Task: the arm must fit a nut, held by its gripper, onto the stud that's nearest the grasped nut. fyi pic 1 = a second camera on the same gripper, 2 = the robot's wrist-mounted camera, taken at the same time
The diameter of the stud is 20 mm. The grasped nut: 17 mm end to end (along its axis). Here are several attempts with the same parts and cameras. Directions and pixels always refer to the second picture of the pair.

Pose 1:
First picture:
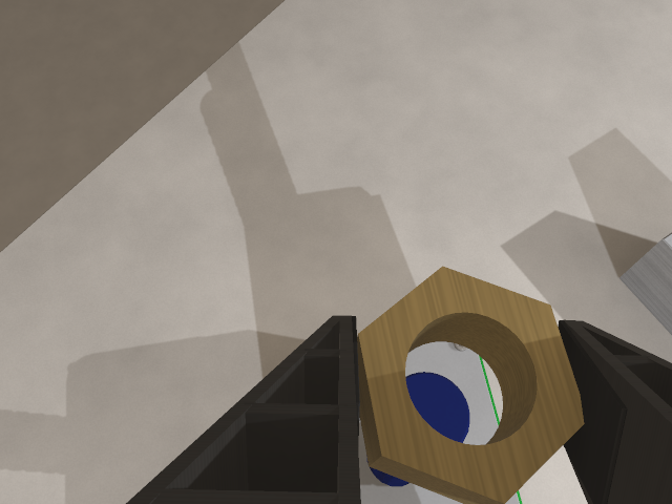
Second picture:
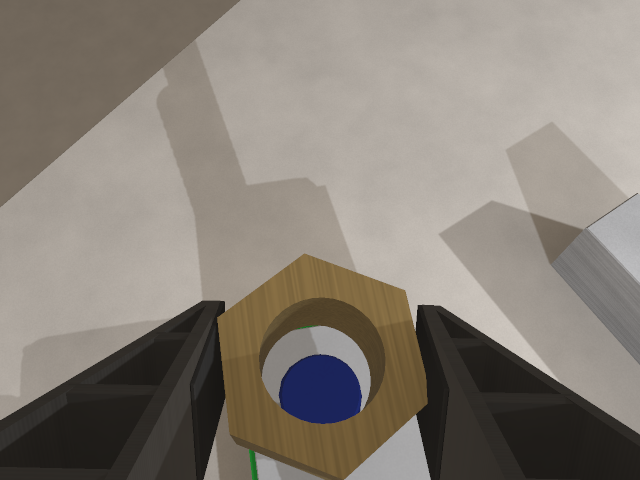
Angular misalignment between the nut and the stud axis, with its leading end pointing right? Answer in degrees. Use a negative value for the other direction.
-3.4
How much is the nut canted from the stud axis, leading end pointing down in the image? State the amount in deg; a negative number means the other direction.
-0.7
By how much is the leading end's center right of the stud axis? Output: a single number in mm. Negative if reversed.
-1
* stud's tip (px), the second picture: x=320, y=394
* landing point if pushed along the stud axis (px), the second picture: x=316, y=404

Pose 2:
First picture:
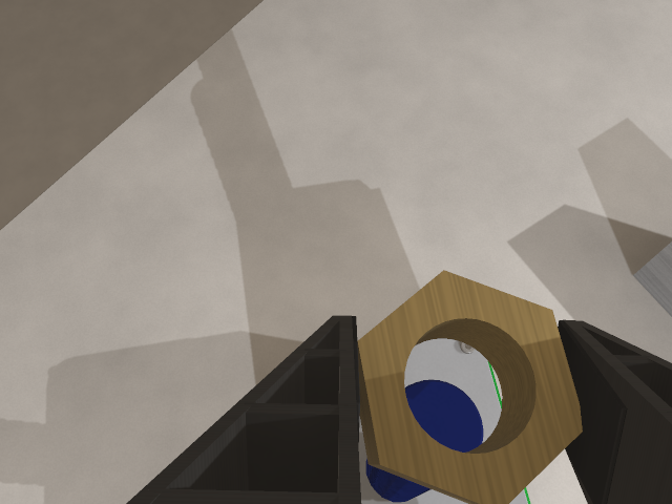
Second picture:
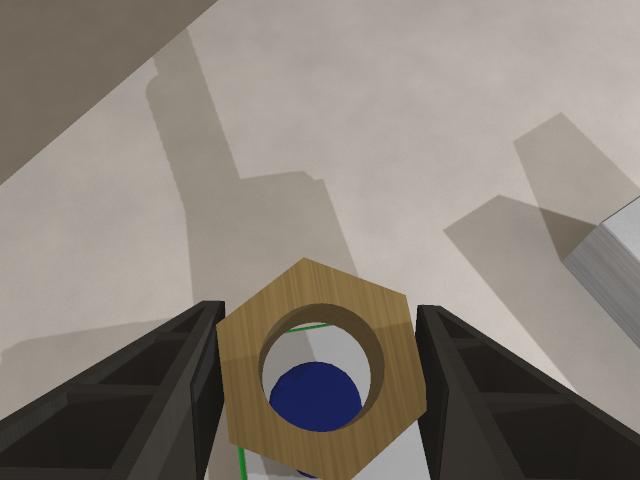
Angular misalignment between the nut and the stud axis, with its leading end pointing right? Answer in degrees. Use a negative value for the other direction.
-2.8
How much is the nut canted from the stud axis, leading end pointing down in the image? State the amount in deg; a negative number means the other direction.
-6.0
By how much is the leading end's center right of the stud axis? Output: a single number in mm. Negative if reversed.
0
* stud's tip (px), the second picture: x=315, y=407
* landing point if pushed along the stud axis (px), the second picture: x=316, y=389

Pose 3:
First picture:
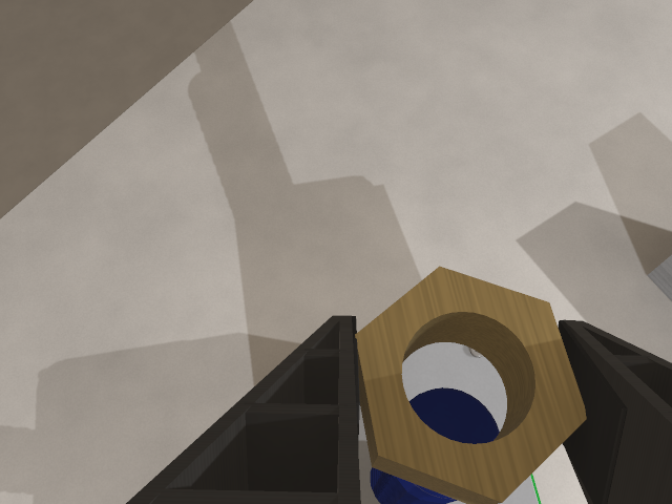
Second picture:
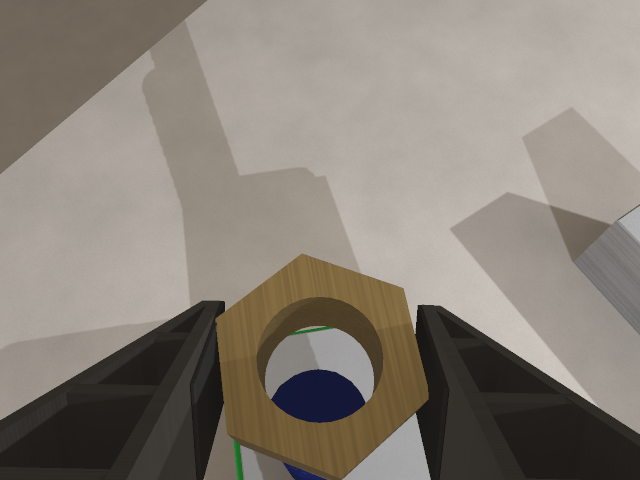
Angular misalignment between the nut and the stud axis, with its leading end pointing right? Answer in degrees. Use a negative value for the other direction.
-0.1
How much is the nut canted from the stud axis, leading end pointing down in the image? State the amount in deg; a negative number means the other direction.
-0.1
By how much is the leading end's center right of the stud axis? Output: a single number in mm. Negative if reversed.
0
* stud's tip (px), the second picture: x=318, y=419
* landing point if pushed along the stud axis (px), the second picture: x=319, y=382

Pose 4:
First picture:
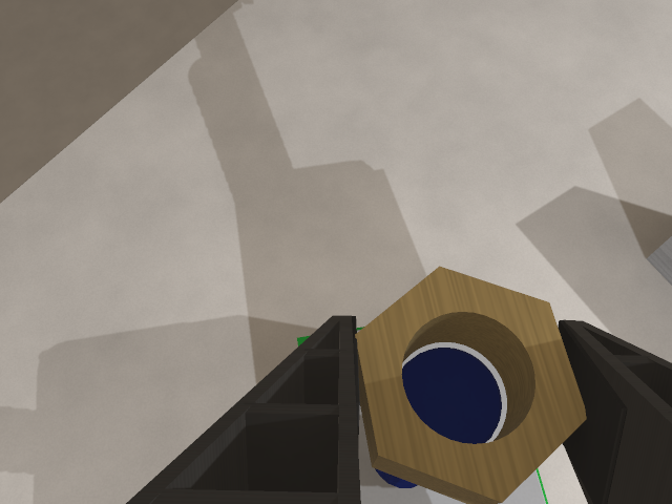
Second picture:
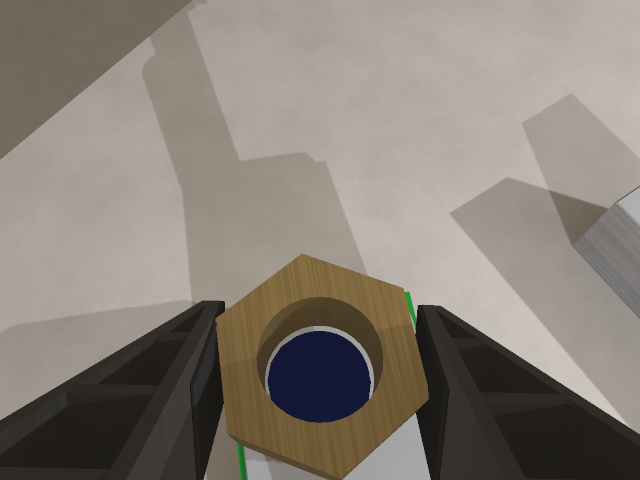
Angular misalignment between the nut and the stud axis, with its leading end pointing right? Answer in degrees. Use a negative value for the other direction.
0.0
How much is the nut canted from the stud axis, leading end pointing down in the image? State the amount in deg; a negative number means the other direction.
0.0
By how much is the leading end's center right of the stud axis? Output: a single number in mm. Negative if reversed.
0
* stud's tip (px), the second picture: x=319, y=379
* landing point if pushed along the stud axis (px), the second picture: x=319, y=379
